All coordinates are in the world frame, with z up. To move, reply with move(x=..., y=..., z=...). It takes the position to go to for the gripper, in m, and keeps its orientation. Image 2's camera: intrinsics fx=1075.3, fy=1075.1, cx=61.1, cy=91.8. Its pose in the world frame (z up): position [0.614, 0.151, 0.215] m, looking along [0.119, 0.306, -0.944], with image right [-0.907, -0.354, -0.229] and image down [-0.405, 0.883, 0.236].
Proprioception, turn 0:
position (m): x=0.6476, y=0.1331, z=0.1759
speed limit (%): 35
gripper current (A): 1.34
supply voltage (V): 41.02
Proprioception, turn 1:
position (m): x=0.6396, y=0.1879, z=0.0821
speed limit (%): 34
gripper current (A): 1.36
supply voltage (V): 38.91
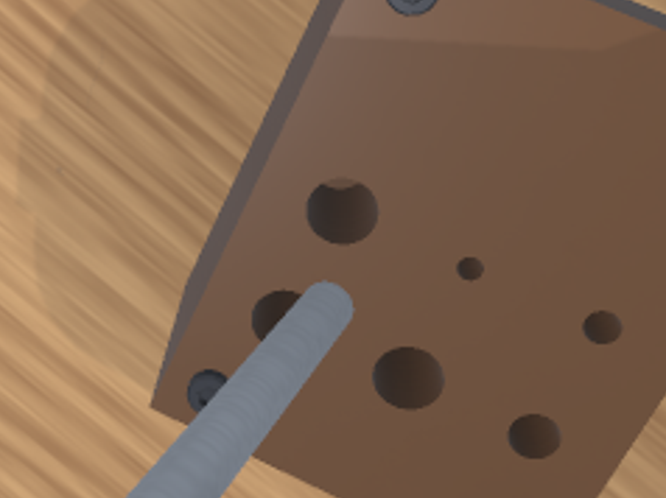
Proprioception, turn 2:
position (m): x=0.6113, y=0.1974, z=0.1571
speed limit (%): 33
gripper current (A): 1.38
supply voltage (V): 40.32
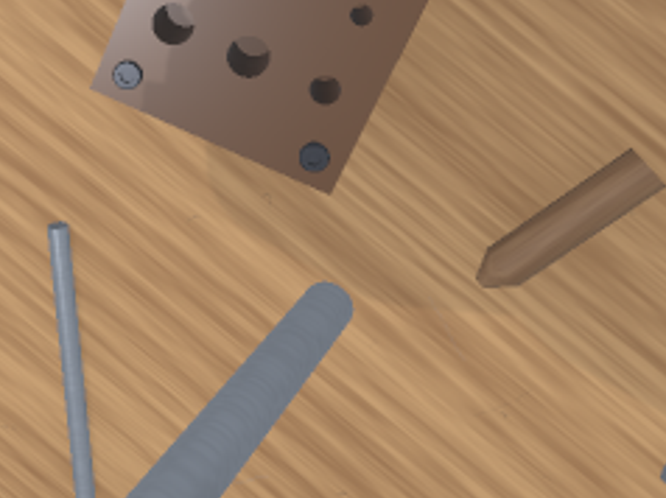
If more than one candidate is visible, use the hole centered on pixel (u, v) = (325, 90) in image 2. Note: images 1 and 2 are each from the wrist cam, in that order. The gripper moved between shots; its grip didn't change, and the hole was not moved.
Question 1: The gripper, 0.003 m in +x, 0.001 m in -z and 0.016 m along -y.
move(x=0.6143, y=0.1814, z=0.1561)

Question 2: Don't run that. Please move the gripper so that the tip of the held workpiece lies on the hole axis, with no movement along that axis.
move(x=0.6113, y=0.1976, z=0.1571)
